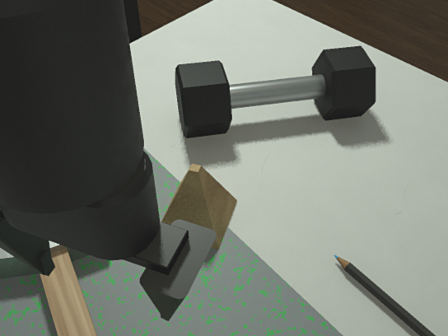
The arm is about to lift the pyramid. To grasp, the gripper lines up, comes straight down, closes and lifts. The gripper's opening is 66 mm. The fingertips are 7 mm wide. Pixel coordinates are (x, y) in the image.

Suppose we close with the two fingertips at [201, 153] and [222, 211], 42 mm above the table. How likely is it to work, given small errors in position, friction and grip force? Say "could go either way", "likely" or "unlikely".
unlikely
